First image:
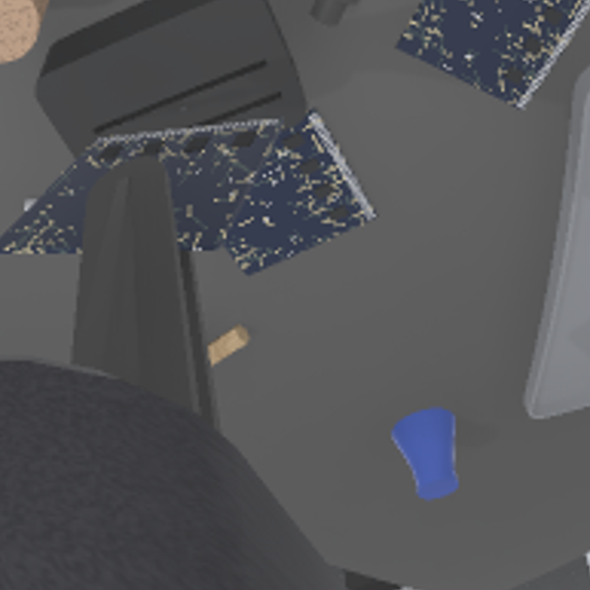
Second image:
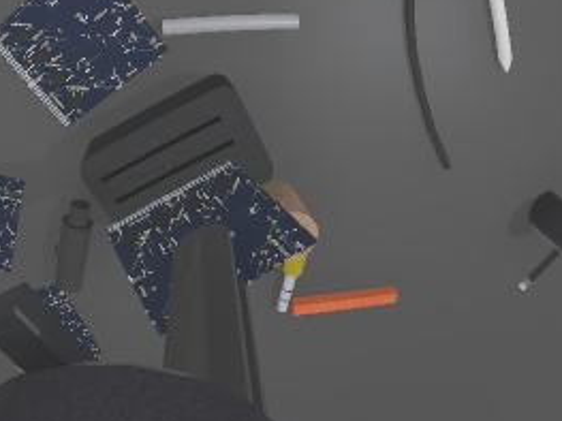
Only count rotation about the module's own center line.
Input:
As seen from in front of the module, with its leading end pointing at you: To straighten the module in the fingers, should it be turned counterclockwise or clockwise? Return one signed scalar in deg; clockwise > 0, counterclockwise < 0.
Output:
+6
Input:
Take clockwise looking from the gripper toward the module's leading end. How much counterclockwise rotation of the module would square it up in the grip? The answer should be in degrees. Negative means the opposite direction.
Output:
+6
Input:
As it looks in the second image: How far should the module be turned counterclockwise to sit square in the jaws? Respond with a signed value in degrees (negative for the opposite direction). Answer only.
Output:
+6
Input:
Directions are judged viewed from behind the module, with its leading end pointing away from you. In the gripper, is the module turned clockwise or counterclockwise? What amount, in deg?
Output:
clockwise, 6°
